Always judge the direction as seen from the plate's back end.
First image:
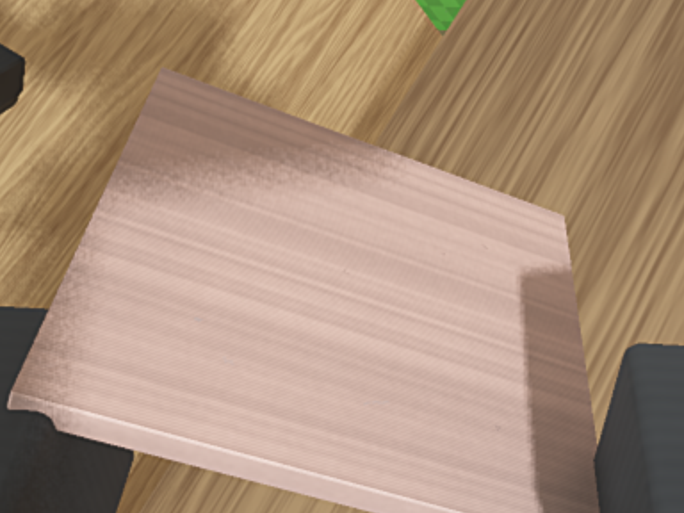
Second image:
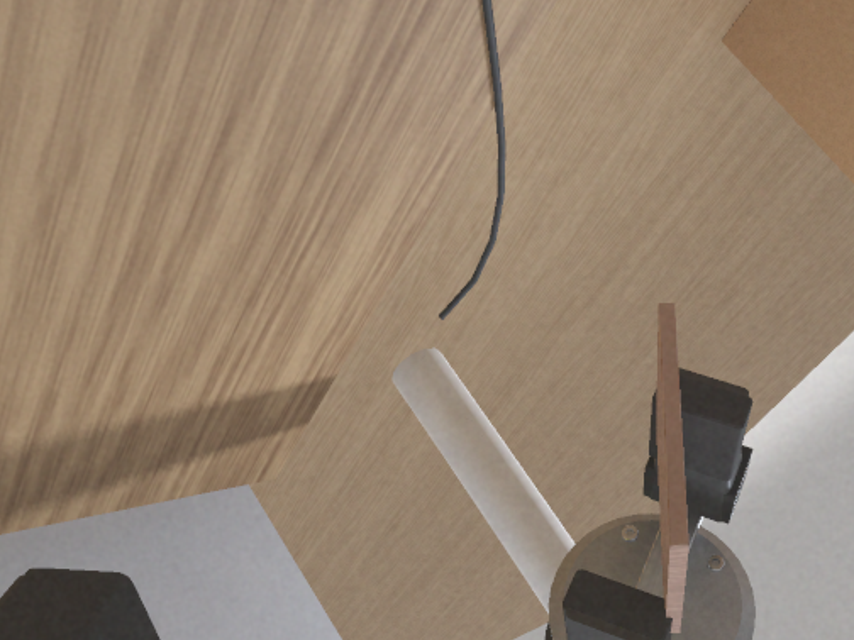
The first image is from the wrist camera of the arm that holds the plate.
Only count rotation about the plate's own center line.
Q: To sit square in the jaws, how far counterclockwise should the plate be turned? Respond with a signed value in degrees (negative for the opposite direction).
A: 22
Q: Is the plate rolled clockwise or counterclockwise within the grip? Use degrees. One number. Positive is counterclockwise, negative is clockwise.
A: -22
